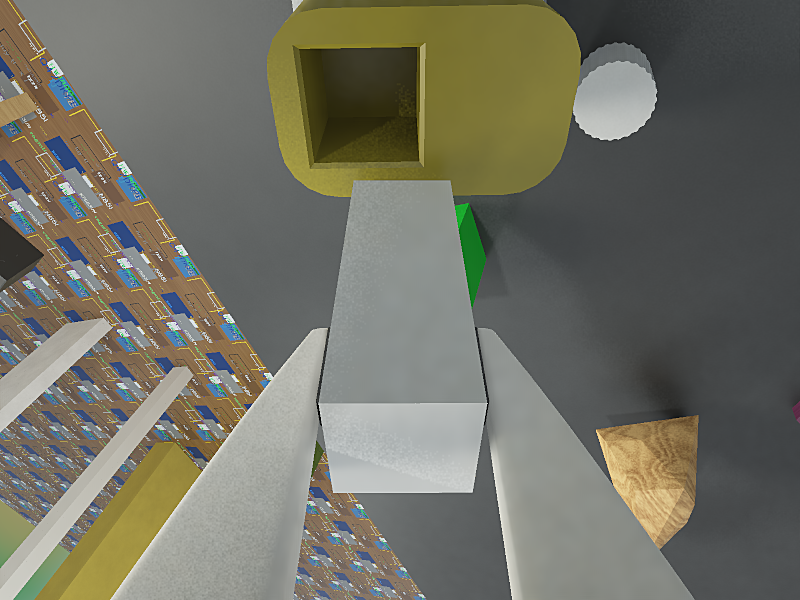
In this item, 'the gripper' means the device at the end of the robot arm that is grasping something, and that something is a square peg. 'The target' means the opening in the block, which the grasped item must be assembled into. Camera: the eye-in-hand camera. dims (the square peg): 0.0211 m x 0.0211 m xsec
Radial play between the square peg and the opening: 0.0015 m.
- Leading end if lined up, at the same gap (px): (361, 121)
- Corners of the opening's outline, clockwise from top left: (298, 50), (420, 48), (419, 163), (313, 164)
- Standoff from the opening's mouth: 6.3 mm

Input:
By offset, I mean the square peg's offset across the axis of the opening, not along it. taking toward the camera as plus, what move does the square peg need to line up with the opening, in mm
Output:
+22.8 mm

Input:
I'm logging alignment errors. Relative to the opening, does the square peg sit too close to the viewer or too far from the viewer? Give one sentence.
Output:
It sits too far from the viewer.
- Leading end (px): (402, 222)
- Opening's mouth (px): (363, 110)
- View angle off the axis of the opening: 20°
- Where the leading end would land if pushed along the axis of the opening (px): (402, 208)
